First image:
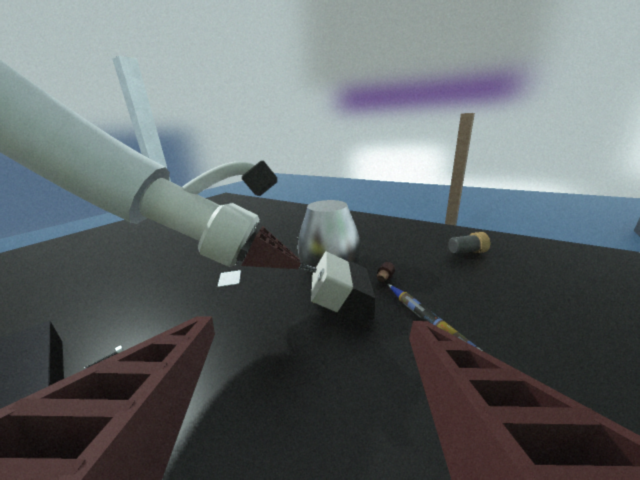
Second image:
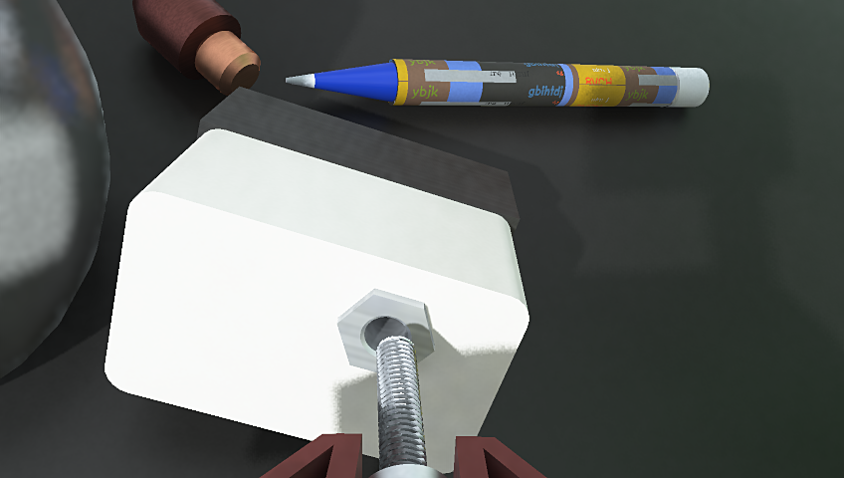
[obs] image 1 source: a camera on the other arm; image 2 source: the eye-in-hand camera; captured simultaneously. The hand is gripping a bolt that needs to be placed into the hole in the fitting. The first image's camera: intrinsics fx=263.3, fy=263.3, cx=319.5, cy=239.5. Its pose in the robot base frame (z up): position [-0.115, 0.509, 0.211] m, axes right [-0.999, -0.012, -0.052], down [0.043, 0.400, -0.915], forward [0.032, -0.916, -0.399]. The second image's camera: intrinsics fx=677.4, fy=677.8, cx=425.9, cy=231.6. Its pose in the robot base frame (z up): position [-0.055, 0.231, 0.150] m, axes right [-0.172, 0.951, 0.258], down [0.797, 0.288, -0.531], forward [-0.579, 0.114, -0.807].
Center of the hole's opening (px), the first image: [320, 274]
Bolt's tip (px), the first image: [315, 270]
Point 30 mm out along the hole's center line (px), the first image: [297, 264]
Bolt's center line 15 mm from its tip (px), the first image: [303, 266]
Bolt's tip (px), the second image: [395, 350]
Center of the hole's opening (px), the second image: [385, 337]
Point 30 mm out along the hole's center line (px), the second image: [367, 477]
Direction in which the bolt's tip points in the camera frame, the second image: [-0.08, -0.50, 0.86]
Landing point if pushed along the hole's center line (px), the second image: [398, 324]
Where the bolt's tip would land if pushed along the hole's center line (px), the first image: [321, 272]

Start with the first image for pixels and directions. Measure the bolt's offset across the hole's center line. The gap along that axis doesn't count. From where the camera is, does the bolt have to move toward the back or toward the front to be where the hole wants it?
back

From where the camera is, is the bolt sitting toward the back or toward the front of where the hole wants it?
front

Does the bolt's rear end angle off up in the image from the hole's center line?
No

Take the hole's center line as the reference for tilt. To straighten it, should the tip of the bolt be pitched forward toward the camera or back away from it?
The tip should be pitched forward toward the camera.

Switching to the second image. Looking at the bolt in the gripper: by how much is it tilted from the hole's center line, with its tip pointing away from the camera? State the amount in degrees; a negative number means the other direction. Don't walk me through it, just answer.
-4.5

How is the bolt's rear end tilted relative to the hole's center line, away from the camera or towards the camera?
Away
